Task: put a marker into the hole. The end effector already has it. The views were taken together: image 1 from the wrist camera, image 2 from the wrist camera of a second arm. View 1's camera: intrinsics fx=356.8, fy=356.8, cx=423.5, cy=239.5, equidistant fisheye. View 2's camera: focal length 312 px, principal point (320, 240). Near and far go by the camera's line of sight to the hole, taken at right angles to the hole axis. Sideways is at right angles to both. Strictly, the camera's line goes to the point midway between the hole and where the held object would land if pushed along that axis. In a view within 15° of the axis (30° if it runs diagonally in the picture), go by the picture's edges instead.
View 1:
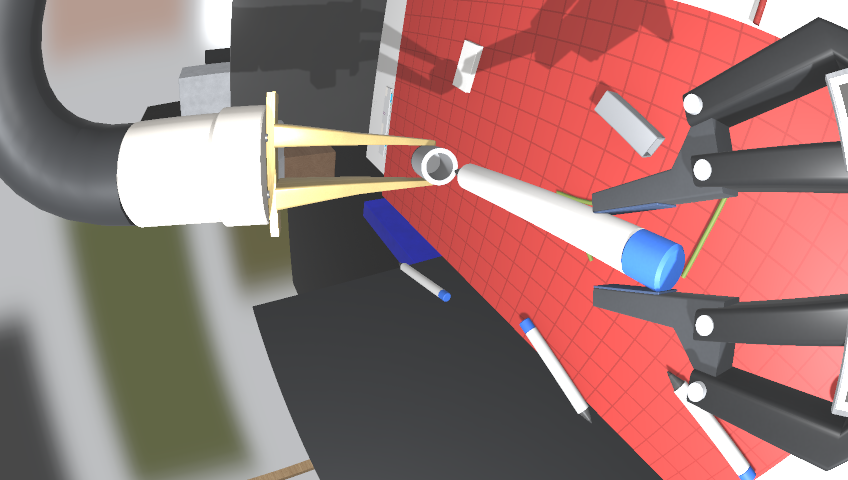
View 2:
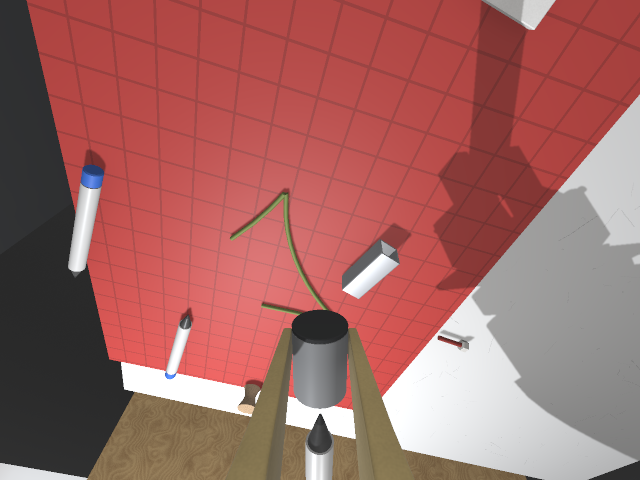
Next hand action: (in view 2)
Swing the marker's rear end 6° toward the viewer, pivoting on its leading end. Shift the marker 3.9 mm toward the viewer. Then guide it straight in.
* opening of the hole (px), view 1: (439, 166)
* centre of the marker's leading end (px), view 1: (455, 171)
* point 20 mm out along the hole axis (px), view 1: (449, 171)
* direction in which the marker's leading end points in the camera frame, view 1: [-0.33, -0.34, 0.88]
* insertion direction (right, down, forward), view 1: [-0.23, -0.32, 0.92]
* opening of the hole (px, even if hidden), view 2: (320, 387)
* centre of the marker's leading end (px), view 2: (320, 414)
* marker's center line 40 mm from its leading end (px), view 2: (319, 470)
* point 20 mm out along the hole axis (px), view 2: (320, 424)
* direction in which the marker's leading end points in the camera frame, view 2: [0.02, -0.93, -0.38]
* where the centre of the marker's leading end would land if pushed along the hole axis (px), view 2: (320, 381)
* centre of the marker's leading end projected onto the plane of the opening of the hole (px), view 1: (445, 166)
